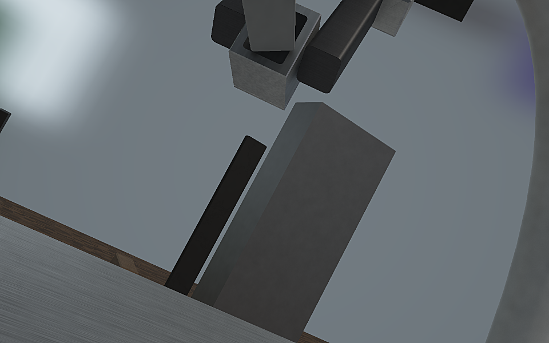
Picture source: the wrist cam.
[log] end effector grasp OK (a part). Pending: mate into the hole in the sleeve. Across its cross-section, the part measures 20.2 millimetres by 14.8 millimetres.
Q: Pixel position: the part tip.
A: (272, 23)
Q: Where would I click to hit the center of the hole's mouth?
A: (275, 31)
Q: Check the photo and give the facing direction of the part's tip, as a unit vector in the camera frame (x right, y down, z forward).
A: [0.03, 0.19, 0.98]
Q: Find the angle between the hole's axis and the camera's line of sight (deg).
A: 31 degrees
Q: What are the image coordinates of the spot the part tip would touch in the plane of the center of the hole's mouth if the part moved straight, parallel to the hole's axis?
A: (272, 27)
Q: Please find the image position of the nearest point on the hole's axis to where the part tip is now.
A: (275, 27)
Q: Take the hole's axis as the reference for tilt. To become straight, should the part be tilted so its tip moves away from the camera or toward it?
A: It should be tilted so its tip moves toward the camera.
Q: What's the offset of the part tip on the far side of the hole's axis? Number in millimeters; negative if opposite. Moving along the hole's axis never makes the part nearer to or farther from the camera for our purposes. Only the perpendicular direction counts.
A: 1.9
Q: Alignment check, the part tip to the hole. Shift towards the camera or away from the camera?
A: Towards
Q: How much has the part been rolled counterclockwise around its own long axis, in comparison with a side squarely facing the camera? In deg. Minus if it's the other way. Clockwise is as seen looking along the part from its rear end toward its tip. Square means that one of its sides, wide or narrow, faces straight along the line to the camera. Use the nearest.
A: -3
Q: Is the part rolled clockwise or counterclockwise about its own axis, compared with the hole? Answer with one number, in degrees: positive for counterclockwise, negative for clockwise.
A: 28
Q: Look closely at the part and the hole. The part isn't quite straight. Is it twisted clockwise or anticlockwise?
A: anticlockwise
